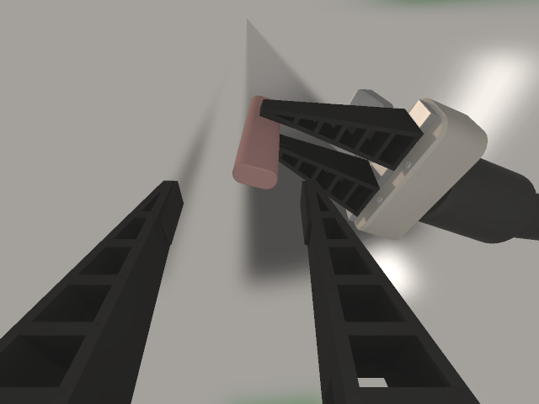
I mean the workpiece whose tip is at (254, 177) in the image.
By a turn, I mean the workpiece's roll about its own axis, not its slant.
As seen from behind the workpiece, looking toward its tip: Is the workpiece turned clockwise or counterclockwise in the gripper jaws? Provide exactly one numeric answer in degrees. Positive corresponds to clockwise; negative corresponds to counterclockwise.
6
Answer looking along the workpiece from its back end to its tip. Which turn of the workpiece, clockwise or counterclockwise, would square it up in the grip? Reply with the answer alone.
counterclockwise
